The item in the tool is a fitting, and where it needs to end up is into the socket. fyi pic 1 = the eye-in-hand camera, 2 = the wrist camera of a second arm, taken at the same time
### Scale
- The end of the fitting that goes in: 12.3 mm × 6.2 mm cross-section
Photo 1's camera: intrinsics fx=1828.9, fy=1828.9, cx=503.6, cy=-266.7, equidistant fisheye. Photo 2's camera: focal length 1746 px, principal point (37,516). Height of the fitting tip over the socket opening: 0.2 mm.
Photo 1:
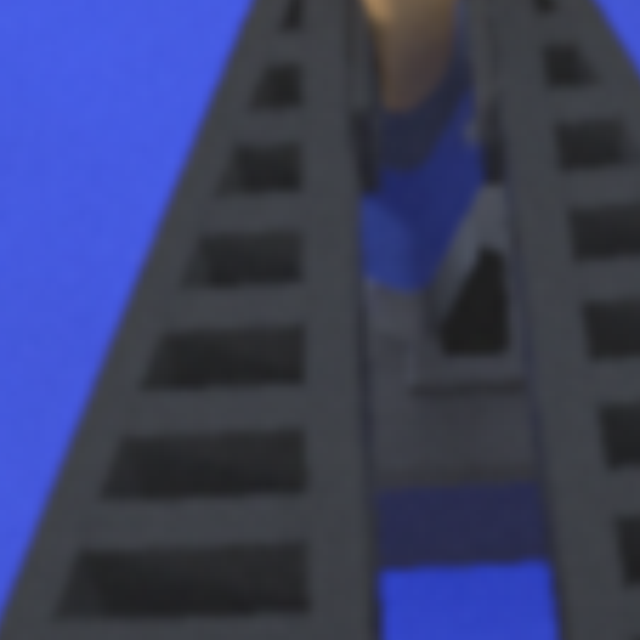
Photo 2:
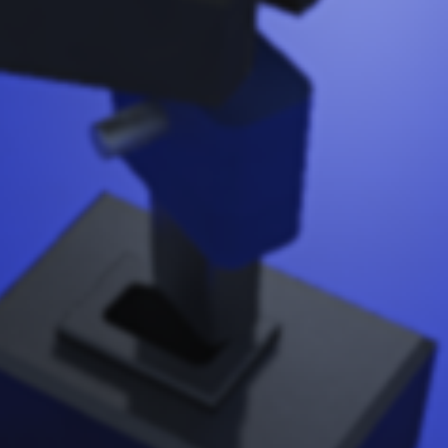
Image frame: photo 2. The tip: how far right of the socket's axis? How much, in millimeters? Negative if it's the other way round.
3.6
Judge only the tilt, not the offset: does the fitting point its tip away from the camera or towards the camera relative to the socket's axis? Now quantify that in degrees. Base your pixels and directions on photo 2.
away, 0.6°
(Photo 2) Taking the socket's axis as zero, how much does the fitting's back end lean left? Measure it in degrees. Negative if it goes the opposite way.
1.4
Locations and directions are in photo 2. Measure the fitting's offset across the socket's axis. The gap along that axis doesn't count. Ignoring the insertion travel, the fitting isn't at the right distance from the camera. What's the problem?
It's too far from the camera.
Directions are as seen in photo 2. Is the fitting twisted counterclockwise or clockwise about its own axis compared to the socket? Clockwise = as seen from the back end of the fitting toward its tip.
clockwise
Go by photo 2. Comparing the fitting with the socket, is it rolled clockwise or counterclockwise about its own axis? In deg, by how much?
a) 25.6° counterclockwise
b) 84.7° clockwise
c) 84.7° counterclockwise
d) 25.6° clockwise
d
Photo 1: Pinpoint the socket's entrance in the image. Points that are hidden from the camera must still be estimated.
(473,301)
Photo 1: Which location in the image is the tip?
(424,290)
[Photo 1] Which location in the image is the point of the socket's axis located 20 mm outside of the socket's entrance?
(468,167)
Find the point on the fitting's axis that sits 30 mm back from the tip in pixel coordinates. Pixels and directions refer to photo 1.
(418,81)
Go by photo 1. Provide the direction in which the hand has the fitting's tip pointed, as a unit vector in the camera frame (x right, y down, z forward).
[-0.01, 0.80, 0.61]
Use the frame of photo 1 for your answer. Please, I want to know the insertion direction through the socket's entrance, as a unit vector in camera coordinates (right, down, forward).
[0.01, 0.80, 0.59]
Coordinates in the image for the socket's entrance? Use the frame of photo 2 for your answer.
(168,323)
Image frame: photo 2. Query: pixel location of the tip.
(204,299)
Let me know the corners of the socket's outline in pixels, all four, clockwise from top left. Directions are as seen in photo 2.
(133,277), (241,328), (204,371), (95,318)
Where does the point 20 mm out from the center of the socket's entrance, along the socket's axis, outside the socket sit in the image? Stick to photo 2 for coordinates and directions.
(170,171)
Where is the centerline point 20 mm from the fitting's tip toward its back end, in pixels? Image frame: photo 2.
(205,148)
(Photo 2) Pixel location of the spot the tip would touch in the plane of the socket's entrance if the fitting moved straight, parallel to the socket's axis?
(204,301)
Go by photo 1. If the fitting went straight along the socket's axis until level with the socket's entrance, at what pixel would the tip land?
(424,291)
